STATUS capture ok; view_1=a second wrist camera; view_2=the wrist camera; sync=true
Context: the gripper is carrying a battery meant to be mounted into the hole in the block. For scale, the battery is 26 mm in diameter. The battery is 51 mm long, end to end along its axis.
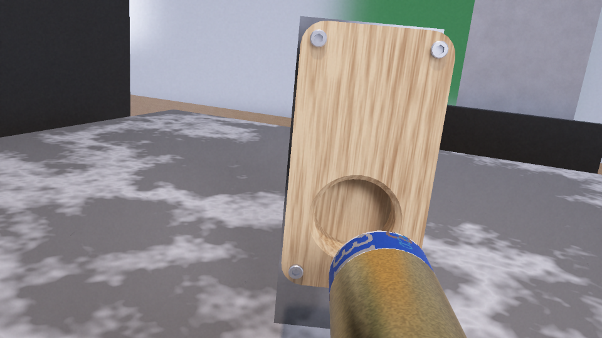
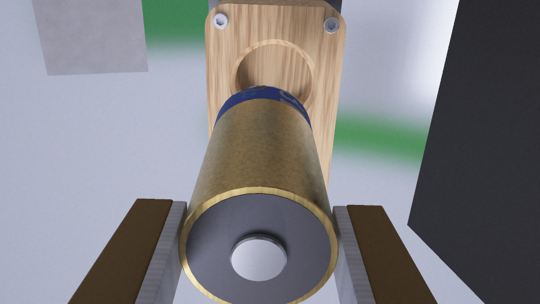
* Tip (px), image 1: (379, 277)
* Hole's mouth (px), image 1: (355, 219)
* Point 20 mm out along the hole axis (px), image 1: (359, 244)
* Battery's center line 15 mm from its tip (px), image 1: (387, 309)
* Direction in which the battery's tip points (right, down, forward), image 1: [0.05, -0.26, 0.96]
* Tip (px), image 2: (263, 131)
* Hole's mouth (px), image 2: (273, 84)
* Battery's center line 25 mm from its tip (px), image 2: (261, 177)
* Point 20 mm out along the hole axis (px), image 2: (274, 103)
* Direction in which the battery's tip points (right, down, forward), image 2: [0.00, -0.44, 0.90]
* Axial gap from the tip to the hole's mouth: 41 mm
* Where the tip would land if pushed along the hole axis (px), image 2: (264, 85)
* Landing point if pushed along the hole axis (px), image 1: (364, 219)
